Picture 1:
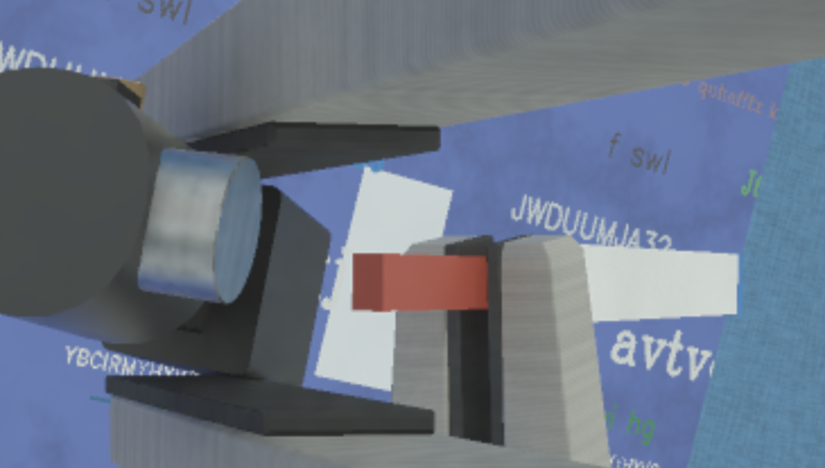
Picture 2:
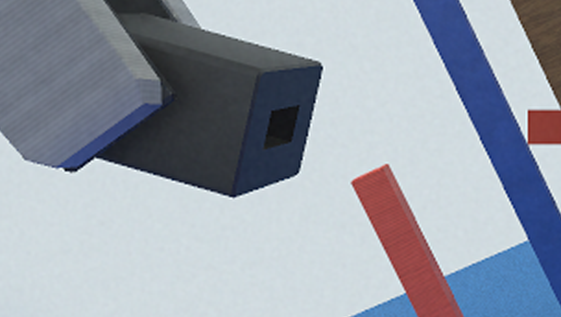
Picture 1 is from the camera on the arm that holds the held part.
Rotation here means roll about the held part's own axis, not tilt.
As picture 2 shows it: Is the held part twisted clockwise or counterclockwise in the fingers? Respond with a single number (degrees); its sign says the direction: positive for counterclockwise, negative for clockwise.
8
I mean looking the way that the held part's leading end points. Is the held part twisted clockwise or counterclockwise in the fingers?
clockwise
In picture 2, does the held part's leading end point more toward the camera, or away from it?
toward
